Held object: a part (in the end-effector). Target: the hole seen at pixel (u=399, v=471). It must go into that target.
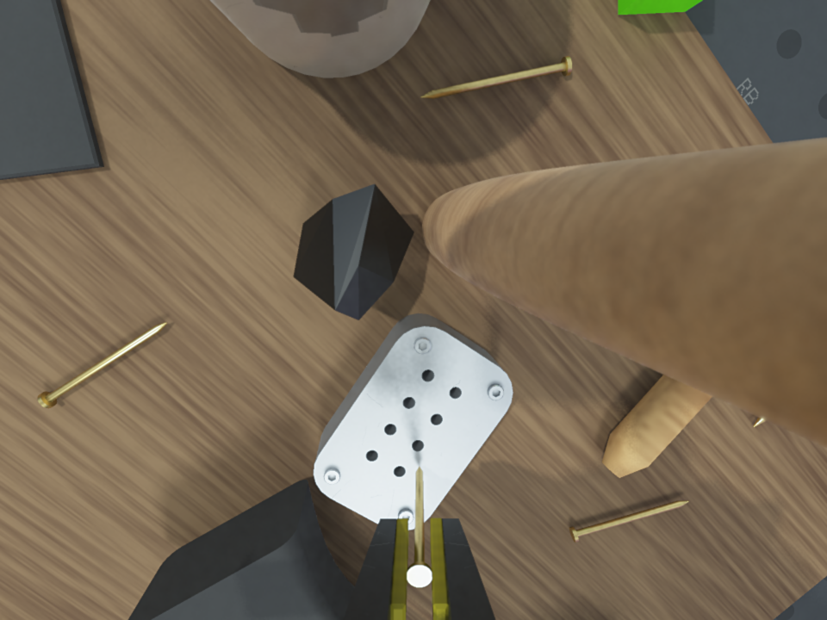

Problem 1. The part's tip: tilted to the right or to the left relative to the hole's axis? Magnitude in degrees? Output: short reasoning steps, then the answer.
Tip at (419, 466)
30 mm back along its center line: (419, 550)
If it were straight, that would be at (434, 548)
The difference has a component of 15.5 px to the left
At about 5.39 px/mm, that's 15.5 / 5.39 = 2.9 mm
Its back end leans asin(2.9 / 30) = 6° that way, so its tip points to the right
Final answer: 6 deg right
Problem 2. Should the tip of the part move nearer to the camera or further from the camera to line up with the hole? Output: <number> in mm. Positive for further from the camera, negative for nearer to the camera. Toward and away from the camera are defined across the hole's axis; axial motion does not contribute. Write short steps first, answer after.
Tip at (419, 466), hole at (399, 471)
Gap along the axis ≈ 0.2 mm
Pushed straight in, it lands at (419, 466)
Its miss has a component of 1.9 px nearer to the camera
Scale that way ≈ 3.69 px/mm
Offset = 1.9 / 3.69 = 0.5 mm
Final answer: +0.5
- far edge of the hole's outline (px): (400, 477)
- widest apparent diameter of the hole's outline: 13 px
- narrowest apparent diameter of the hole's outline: 11 px
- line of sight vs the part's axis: 30 deg
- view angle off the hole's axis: 30 deg
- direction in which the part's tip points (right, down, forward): [0.00, -0.21, 0.98]
